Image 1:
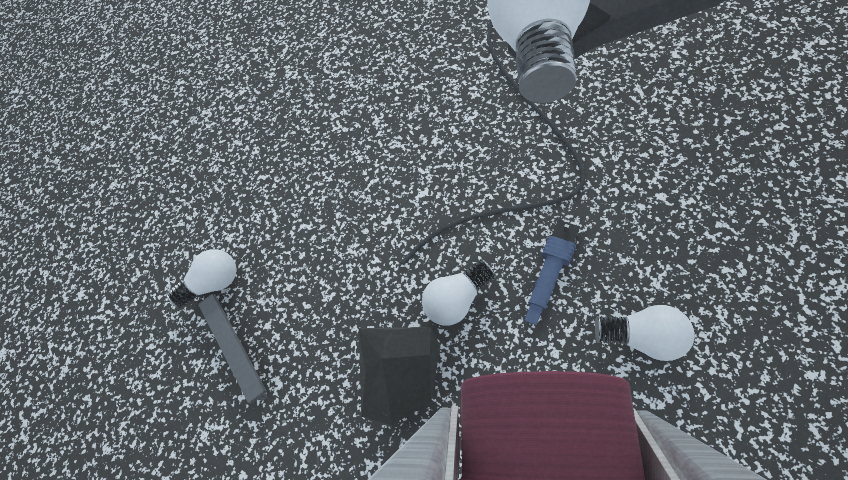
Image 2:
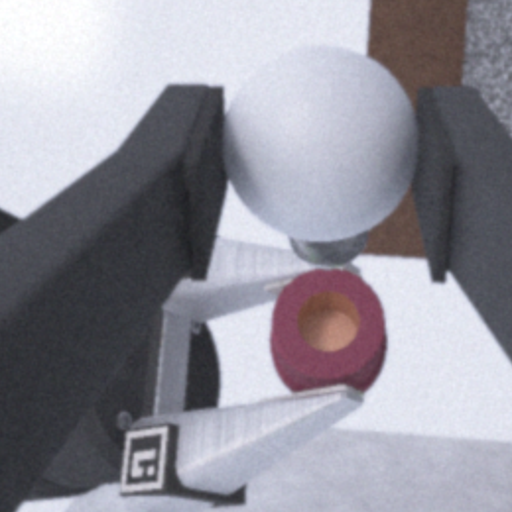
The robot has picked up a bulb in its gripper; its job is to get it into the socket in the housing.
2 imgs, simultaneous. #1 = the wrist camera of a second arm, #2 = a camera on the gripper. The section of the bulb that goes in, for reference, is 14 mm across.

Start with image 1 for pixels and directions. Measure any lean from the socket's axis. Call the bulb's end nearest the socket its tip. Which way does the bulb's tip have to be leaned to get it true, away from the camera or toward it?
Toward

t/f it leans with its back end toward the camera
true

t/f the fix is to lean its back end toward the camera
false

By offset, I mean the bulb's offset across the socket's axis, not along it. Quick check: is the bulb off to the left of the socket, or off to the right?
It's off to the right.
